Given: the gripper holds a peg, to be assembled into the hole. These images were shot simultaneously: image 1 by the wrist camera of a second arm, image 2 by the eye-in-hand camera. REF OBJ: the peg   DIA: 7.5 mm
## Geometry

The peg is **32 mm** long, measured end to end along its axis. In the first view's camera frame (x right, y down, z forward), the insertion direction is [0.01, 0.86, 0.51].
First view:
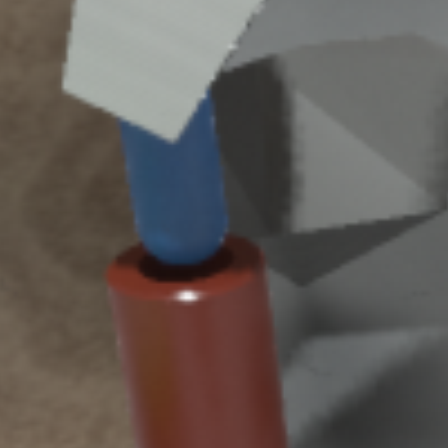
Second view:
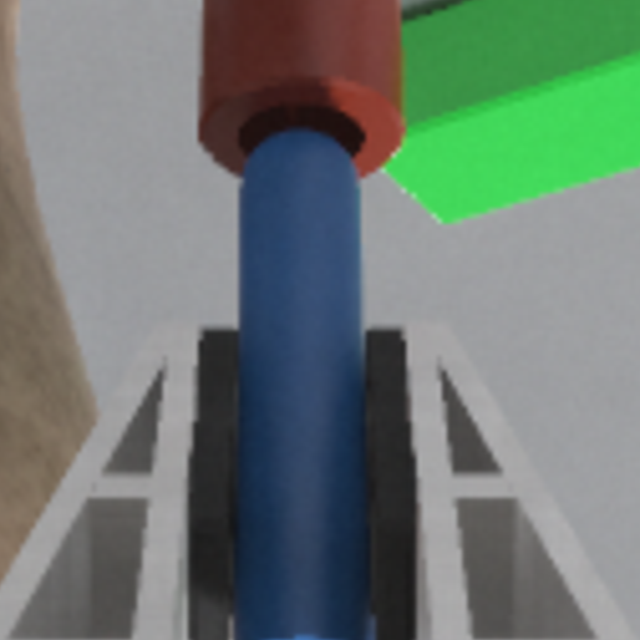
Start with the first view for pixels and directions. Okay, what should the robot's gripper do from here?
It's lined up and straight, so guide it straight in.
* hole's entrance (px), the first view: (185, 261)
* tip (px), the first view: (187, 259)
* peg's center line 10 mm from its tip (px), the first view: (171, 148)
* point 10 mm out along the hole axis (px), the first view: (169, 150)
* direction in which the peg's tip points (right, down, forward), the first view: [0.02, 0.86, 0.51]
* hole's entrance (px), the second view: (301, 138)
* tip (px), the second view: (299, 139)
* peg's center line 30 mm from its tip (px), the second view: (303, 626)
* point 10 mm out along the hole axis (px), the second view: (301, 283)
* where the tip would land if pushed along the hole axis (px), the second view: (299, 137)
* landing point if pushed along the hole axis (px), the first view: (187, 261)
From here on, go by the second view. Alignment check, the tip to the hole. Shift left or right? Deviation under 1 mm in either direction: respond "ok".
ok
